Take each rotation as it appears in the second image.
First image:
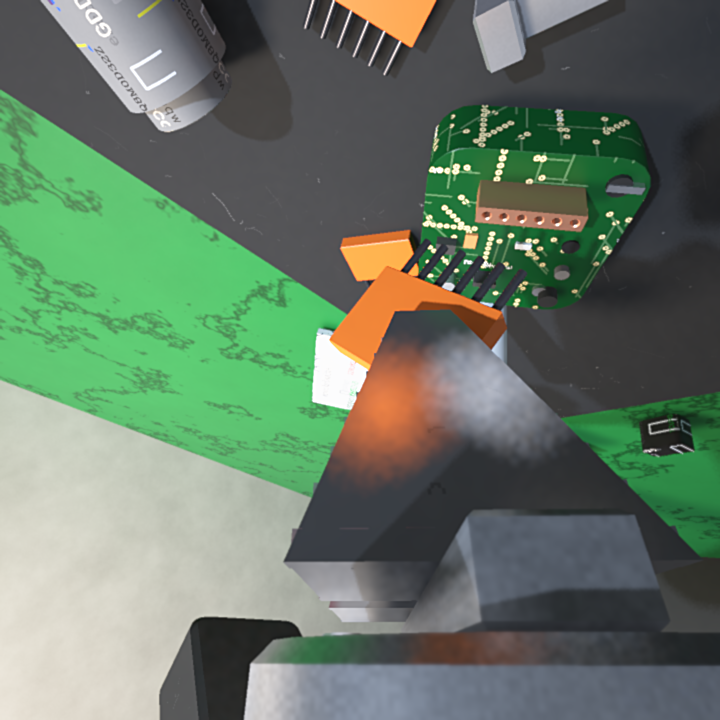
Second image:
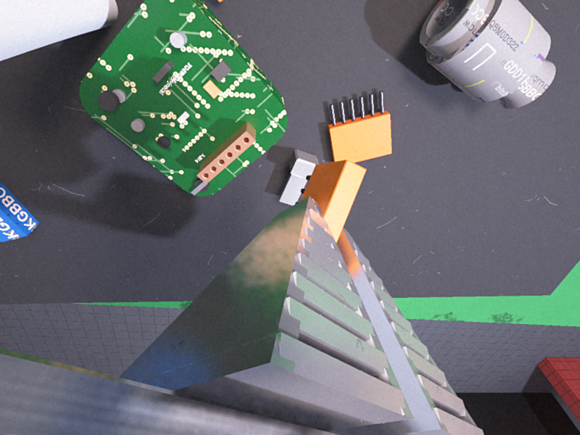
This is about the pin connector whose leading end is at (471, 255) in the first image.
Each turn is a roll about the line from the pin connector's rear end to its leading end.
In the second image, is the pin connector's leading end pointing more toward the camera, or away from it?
away

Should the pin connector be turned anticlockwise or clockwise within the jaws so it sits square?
clockwise

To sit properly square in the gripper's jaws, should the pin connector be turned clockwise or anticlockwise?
clockwise
